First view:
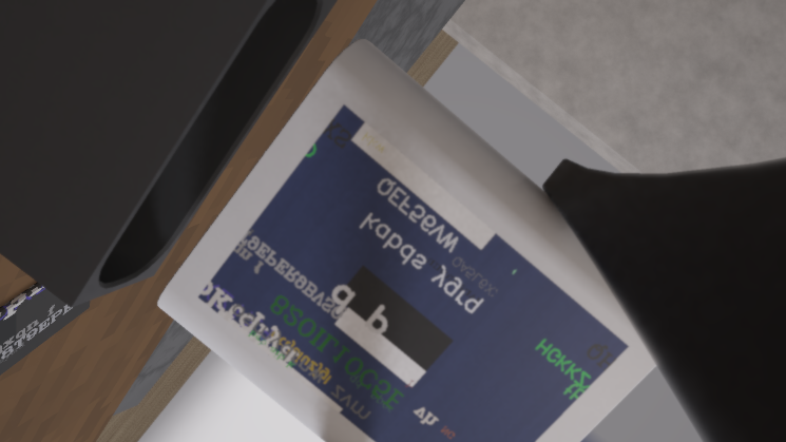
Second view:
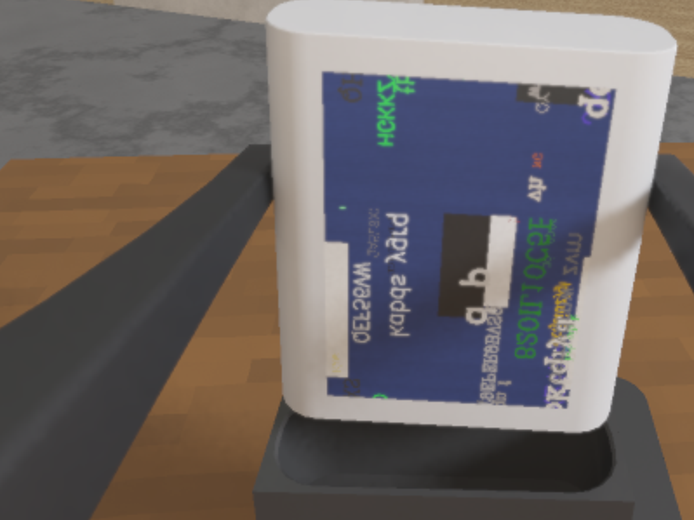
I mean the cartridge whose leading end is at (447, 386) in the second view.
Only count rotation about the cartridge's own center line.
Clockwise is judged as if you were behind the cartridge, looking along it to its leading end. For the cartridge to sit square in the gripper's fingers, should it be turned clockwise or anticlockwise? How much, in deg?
0 degrees
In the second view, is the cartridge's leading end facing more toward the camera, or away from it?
Away
